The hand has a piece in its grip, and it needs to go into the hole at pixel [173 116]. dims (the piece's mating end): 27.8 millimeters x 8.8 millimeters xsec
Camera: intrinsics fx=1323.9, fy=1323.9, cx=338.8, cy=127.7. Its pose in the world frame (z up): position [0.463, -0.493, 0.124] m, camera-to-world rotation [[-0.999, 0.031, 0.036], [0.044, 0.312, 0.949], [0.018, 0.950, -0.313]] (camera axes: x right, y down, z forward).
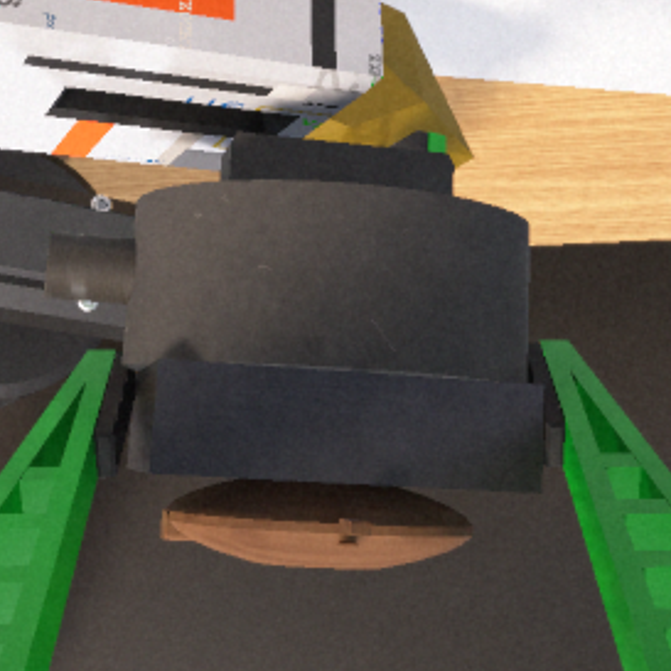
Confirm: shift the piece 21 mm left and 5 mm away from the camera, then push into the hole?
No. Tilt the piece's rear end 4 degrees right and 4 degrees toward the camera, pivoting on its tip. Turn it 11 degrees clockwise, as seen from its rear end. Then make that move, and slide it straight in.
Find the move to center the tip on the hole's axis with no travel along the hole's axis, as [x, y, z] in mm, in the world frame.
[21.3, 3.0, 0.0]
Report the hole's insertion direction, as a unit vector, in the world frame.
[0.00, 0.00, -1.00]
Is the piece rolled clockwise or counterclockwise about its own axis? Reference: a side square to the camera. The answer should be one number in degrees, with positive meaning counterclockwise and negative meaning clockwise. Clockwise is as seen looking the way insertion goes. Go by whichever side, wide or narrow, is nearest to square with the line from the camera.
-12
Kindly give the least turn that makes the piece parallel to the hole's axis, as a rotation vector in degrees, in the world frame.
[4, -4, 0]
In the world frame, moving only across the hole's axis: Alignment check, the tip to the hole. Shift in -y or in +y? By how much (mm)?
+y, 3 mm
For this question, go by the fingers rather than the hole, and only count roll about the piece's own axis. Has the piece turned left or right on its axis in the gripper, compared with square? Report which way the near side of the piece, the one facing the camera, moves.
right
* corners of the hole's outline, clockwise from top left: [71, 90], [291, 117], [263, 139], [53, 114]
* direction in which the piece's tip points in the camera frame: [0.05, -0.97, 0.24]
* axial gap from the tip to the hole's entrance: 6 mm
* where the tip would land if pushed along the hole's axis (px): [336, 103]
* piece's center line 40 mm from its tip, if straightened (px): [343, 480]
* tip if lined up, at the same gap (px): [172, 161]
